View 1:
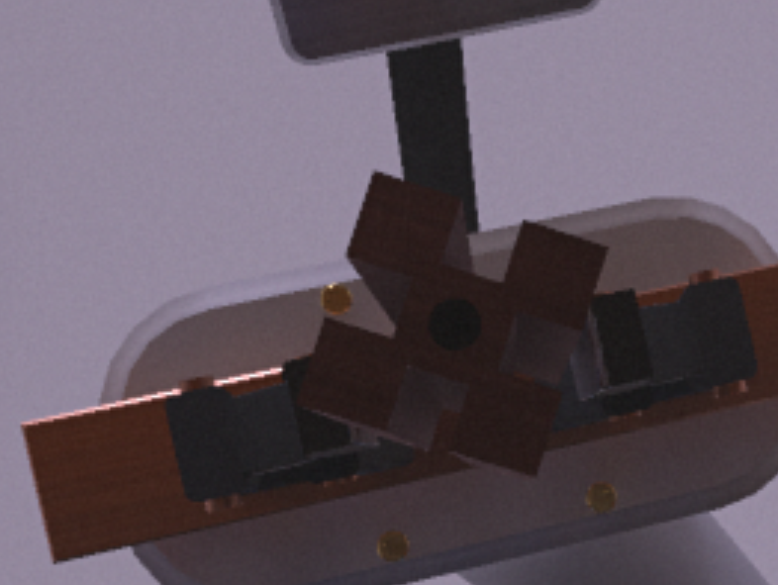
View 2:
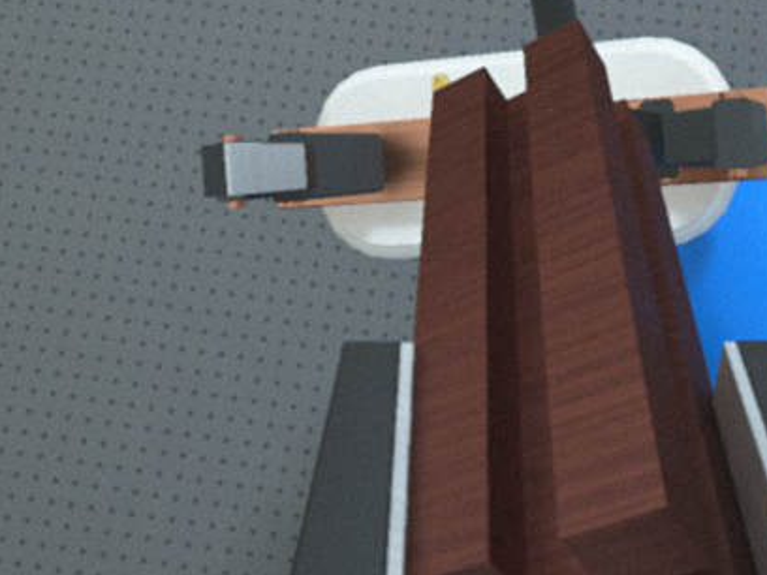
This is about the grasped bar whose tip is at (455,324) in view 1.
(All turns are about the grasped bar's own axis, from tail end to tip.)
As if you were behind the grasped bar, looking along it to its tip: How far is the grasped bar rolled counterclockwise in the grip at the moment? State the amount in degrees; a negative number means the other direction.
30
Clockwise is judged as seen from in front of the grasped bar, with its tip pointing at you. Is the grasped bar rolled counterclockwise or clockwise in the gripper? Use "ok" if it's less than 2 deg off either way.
Clockwise
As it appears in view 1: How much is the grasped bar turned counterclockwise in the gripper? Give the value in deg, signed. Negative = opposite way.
-30
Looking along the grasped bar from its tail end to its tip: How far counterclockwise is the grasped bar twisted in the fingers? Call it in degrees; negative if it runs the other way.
30
